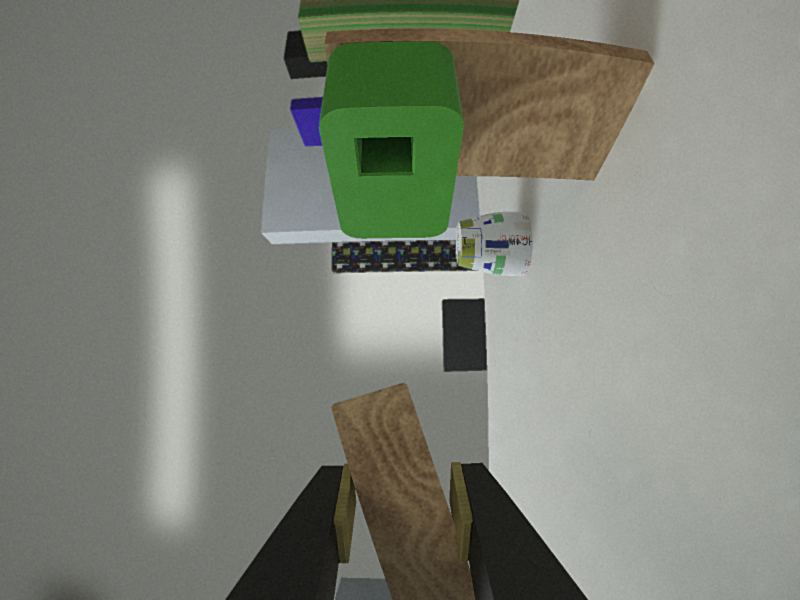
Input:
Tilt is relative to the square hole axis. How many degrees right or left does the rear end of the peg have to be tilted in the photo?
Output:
16.9° left.

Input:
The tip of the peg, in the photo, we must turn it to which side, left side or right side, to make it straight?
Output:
right

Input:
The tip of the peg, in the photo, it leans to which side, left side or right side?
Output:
left

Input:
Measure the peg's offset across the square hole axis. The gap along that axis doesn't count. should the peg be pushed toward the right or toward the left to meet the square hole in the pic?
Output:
toward the right

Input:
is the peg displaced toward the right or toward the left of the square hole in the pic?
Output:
toward the left

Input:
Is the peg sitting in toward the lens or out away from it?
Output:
in

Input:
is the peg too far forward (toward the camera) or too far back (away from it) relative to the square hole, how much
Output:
too far forward, 6.0 mm

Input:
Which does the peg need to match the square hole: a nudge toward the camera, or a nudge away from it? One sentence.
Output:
It needs a nudge away from the camera.
